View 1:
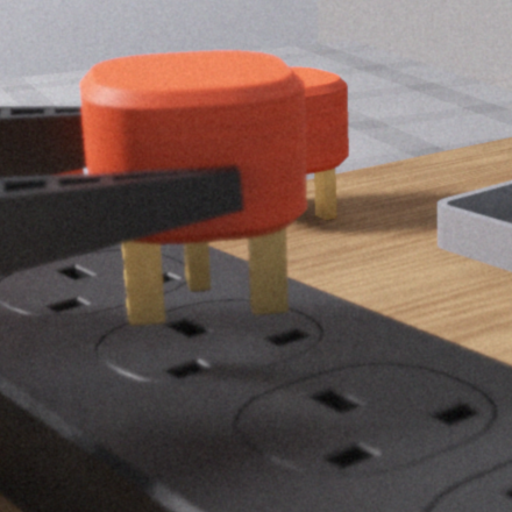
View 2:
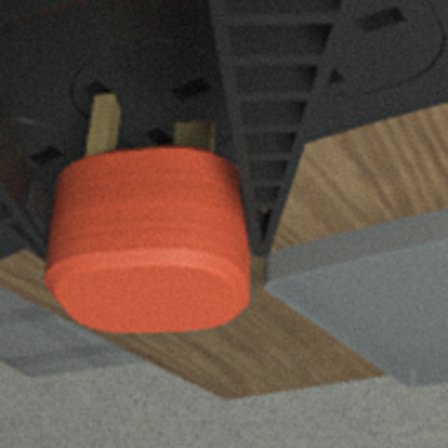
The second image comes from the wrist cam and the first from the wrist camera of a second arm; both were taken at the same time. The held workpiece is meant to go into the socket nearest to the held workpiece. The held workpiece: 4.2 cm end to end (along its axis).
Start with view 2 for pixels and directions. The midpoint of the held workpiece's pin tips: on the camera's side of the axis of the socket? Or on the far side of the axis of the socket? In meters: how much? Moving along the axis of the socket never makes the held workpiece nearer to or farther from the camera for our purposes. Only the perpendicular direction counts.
camera's side, 0.001 m

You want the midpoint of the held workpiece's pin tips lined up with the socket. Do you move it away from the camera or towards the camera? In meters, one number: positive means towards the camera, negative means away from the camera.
-0.001

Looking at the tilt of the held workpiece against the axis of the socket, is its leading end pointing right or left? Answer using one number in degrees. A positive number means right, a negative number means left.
0

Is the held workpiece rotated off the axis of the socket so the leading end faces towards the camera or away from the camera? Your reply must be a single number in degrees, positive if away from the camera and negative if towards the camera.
-1

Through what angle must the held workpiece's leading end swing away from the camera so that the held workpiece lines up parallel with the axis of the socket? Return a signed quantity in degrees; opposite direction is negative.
+1

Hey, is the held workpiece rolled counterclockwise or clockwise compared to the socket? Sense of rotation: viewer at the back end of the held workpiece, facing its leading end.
clockwise
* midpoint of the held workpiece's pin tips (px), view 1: x=202, y=298
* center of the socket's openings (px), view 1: x=210, y=338
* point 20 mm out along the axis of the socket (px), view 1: x=202, y=235
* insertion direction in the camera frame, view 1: [0.04, 0.90, 0.42]
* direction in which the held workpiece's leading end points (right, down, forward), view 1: [0.03, 0.91, 0.42]
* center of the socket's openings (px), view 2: x=162, y=102
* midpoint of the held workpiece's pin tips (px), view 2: x=161, y=127
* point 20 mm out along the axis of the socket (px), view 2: x=155, y=175
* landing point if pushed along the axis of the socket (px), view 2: x=164, y=100
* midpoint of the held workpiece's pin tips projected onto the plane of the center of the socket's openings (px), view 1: x=205, y=337
